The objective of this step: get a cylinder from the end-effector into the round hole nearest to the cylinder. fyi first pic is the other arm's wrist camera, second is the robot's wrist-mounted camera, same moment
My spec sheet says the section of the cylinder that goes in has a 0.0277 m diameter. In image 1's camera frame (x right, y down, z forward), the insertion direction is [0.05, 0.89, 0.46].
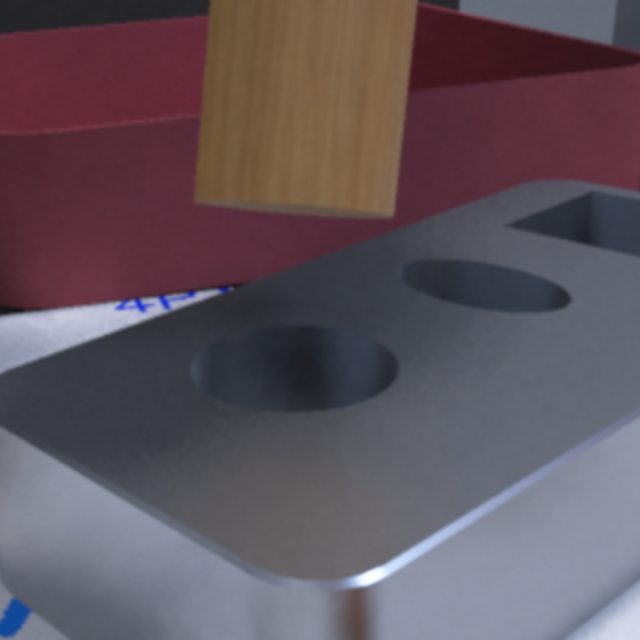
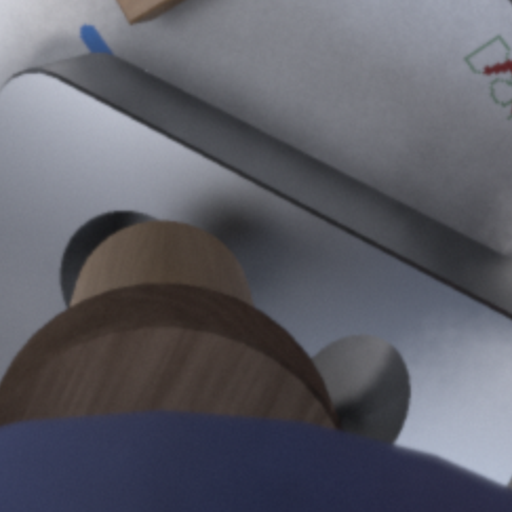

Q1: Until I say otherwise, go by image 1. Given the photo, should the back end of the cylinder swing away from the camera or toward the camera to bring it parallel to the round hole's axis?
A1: toward
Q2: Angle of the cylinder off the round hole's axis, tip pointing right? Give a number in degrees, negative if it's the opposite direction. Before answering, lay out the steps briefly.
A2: Tip at (292, 209)
20 mm back along its center line: (307, 60)
If it were straight, that would be at (292, 59)
The difference has a component of 15.1 px right
At about 7.52 px/mm, that's 15.1 / 7.52 = 2.0 mm
Its back end leans asin(2.0 / 20) = 6° that way, so its tip points left
=> -6
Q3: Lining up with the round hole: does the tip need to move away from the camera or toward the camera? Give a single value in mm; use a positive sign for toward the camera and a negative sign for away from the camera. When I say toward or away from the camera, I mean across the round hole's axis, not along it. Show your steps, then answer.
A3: Image 1: tip at (292, 209), round hole at (294, 365)
Image 2: tip at (162, 306), round hole at (131, 286)
Let g be the gap along the axis, d the offset away from image 1's camera, and s the offset to the right in image 1
s ≈ -0.1 mm
In image 1 it looks 21.7 mm out along the axis: 0.91 g + 0.41 d = 21.7
In image 2 it looks -1.6 mm out along the axis: 0.5 g - 0.79 d + 0.37 s = -1.6
Solving: g = 17.9 mm, d = 13.3 mm
=> +13.3
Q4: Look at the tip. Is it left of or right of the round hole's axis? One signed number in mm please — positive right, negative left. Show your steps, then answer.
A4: Tip at (292, 209), round hole at (294, 365)
Gap along the axis ≈ 17.8 mm
Pushed straight in, it lands at (293, 328)
Its miss has a component of 1.0 px left
Scale that way ≈ 7.11 px/mm
Offset = 1.0 / 7.11 = 0.1 mm
=> -0.1
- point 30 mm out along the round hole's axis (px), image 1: (293, 143)
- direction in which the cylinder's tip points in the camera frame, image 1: [-0.08, 0.99, 0.15]
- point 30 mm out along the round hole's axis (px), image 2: (56, 354)
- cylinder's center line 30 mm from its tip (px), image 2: (162, 393)
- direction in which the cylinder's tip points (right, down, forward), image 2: [0.00, -0.18, 0.98]
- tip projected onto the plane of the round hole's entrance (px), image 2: (197, 269)
